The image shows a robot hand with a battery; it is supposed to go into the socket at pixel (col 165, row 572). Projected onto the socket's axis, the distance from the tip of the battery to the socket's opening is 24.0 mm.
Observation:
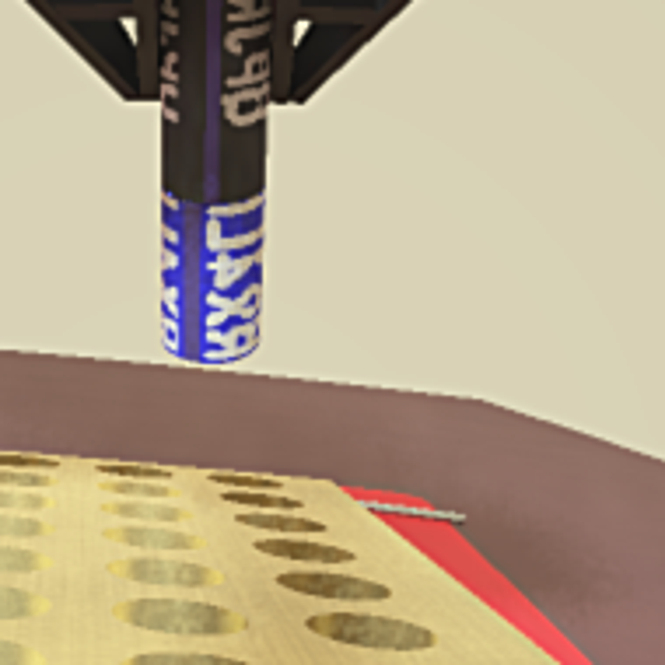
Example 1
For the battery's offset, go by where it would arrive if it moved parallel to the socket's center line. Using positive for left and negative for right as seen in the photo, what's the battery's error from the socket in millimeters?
-2.2 mm
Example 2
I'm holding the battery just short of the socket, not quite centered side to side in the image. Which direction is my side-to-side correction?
Leftward.
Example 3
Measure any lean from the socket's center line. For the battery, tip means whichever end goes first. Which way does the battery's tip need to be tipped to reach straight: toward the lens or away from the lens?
Toward the lens, by 27.7°.
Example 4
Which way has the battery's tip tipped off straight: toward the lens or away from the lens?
Away from the lens, by 27.7°.
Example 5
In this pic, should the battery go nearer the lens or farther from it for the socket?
Nearer
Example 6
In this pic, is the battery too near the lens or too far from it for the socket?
Too far
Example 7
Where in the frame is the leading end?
(210, 341)
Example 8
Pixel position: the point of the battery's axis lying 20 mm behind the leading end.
(213, 168)
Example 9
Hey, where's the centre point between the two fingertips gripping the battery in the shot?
(214, 82)
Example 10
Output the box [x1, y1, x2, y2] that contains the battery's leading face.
[163, 319, 257, 365]
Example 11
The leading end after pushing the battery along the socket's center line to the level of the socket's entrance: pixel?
(187, 560)
